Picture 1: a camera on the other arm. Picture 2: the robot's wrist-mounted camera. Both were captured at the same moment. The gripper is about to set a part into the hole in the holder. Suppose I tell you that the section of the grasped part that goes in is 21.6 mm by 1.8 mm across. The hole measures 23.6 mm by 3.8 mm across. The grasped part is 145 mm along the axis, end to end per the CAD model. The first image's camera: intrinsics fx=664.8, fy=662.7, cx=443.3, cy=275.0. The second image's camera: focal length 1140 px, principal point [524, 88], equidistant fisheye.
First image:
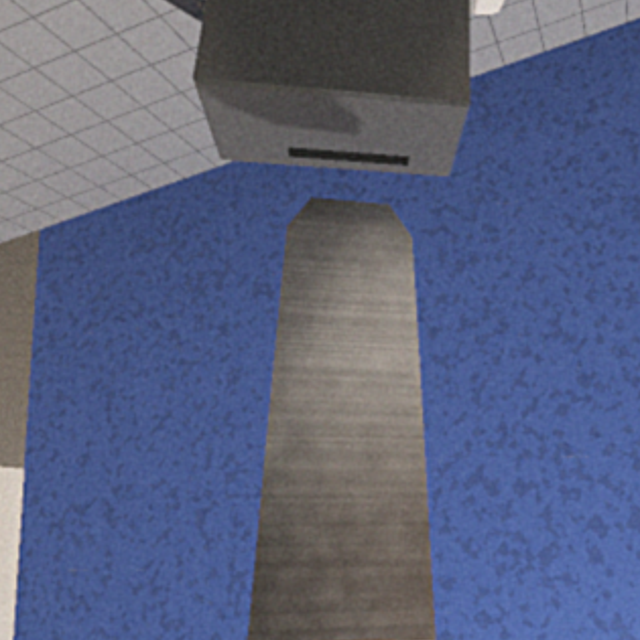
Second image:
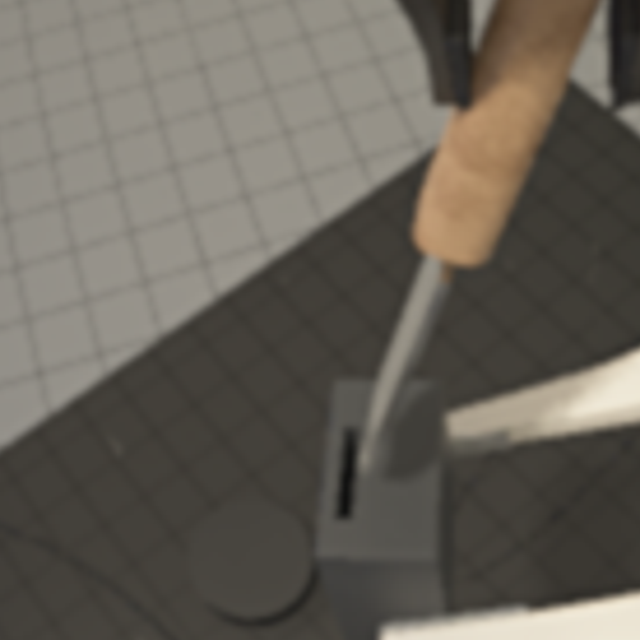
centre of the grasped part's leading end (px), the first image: [350, 202]
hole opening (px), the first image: [349, 156]
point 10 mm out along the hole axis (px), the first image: [345, 202]
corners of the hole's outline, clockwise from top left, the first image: [286, 146], [409, 156], [408, 166], [288, 157]
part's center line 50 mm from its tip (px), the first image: [346, 466]
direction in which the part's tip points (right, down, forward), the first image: [-0.07, -0.78, 0.62]
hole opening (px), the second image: [348, 472]
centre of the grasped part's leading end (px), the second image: [366, 445]
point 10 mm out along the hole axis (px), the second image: [342, 447]
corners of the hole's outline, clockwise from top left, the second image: [344, 427], [360, 427], [352, 519], [334, 518]
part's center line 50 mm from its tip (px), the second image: [421, 308]
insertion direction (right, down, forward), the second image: [0.01, 0.77, 0.64]
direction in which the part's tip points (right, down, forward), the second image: [-0.29, 0.71, 0.64]
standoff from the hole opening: 12.8 mm
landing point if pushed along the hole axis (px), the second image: [373, 476]
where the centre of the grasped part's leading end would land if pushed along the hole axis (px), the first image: [354, 141]
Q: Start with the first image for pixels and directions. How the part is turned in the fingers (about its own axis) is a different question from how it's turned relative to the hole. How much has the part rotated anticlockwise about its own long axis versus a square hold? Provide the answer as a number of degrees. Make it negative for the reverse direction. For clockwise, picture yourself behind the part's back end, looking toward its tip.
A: -5.3
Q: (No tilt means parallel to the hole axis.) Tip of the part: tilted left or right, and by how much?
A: Left by 1.9°
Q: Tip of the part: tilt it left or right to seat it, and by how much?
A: Right by 1.9°
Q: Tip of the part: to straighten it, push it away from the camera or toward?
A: Toward
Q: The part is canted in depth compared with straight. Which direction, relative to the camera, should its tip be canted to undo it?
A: Toward the camera
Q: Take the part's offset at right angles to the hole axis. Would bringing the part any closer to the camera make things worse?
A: Yes
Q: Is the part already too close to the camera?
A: Yes
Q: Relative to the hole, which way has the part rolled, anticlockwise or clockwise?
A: clockwise
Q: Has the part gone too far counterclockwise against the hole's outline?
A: No
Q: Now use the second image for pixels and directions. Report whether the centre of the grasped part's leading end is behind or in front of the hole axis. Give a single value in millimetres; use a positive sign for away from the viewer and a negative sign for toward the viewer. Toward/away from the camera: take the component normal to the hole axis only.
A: -2.5
